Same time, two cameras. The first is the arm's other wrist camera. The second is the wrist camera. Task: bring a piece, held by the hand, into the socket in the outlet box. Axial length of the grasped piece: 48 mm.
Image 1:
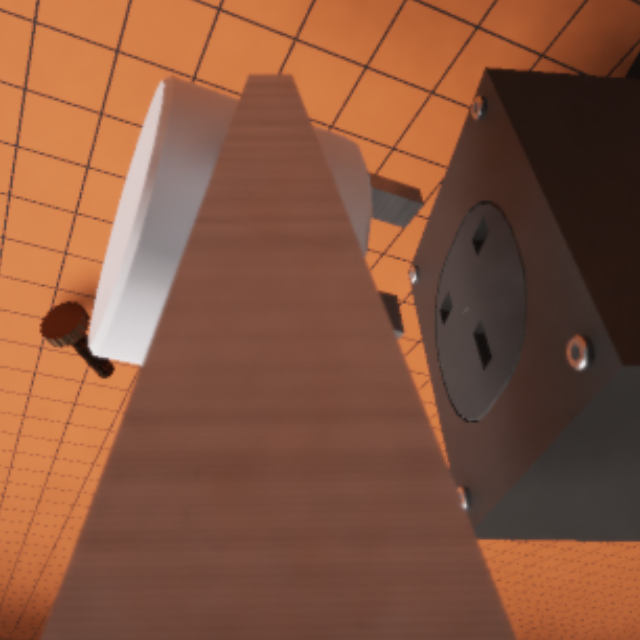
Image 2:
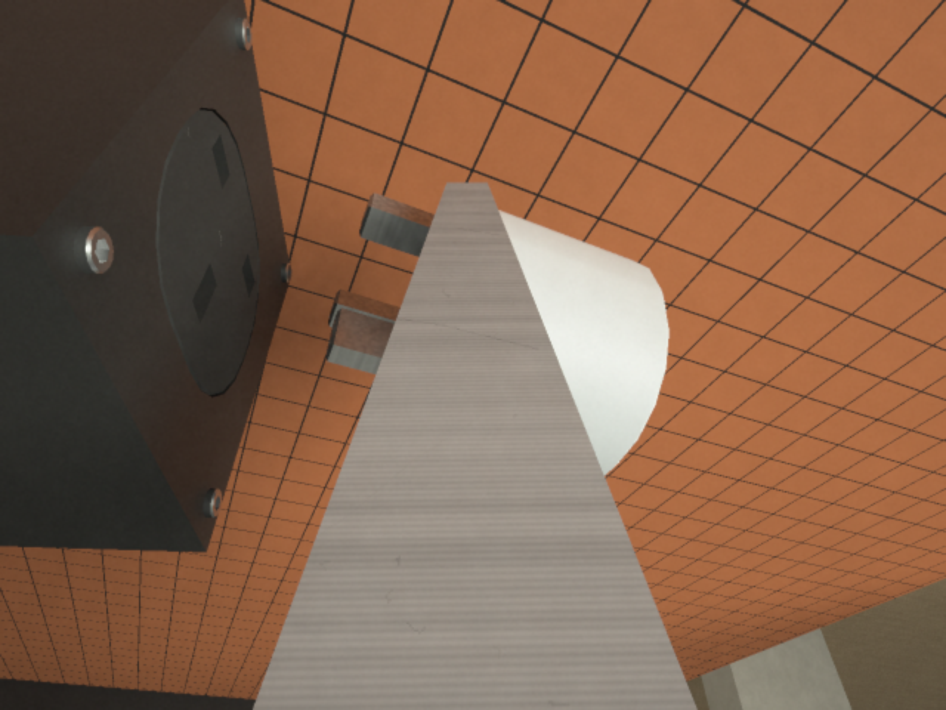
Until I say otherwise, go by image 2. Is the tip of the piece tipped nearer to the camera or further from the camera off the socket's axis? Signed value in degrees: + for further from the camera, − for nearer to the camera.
-12
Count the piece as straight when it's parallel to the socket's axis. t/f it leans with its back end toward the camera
false
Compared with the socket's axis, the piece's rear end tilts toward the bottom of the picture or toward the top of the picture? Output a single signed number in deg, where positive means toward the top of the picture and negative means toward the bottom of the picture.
-14
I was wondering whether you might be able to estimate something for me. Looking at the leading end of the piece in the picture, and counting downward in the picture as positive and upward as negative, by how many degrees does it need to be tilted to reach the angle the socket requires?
+14°
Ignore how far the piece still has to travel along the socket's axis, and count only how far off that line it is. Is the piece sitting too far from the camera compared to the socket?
Yes
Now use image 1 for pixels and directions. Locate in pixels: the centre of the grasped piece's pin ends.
(390, 287)
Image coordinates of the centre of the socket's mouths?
(472, 312)
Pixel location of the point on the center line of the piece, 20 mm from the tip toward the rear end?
(289, 259)
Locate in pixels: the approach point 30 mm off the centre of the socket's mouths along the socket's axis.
(316, 305)
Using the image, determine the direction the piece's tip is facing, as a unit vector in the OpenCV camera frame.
[0.92, 0.25, 0.31]
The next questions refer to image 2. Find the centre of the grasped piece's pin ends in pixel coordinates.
(338, 300)
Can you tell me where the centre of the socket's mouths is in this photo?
(219, 260)
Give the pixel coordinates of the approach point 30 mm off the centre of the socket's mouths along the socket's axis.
(416, 272)
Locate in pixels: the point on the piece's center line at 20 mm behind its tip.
(452, 335)
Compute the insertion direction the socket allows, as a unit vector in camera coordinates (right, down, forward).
[-1.00, -0.06, -0.07]
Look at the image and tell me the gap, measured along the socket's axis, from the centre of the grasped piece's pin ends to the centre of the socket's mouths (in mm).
17.6
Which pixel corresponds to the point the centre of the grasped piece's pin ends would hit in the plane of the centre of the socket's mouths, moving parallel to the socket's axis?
(228, 293)
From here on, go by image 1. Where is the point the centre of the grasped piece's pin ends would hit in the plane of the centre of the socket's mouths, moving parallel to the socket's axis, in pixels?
(485, 291)
